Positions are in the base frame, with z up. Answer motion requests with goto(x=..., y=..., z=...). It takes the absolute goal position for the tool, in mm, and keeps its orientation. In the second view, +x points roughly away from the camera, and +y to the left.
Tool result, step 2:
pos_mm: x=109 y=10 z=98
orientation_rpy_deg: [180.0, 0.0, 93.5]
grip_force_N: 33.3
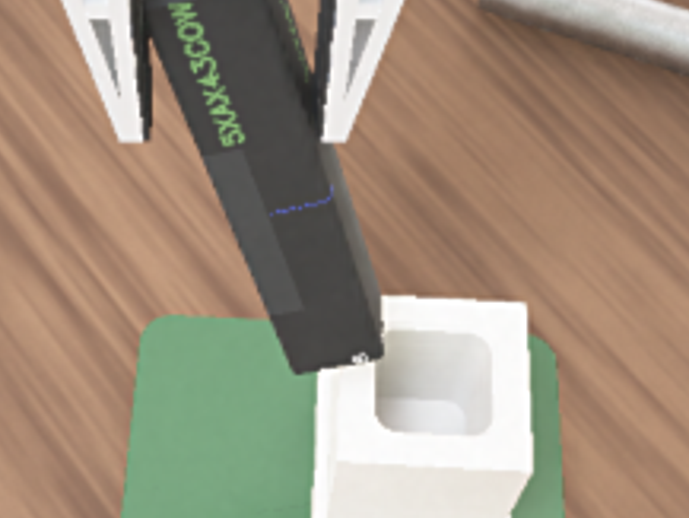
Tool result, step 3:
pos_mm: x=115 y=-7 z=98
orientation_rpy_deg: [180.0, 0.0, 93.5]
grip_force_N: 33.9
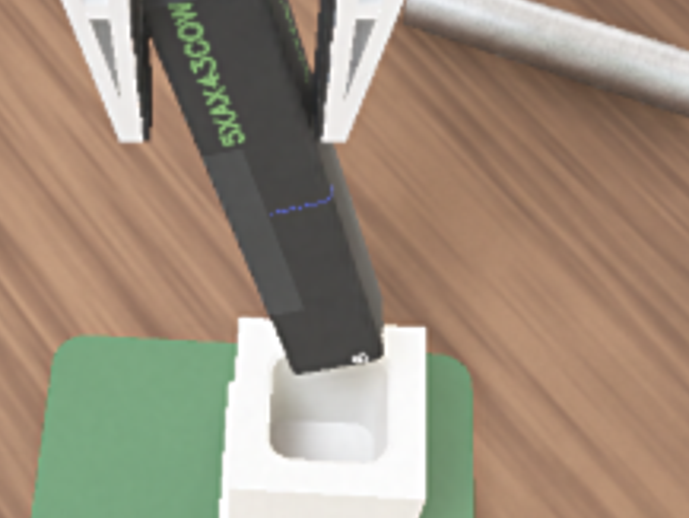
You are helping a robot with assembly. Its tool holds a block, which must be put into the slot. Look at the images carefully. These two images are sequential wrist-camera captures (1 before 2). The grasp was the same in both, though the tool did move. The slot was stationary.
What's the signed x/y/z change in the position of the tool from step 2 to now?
x=6 y=-17 z=0
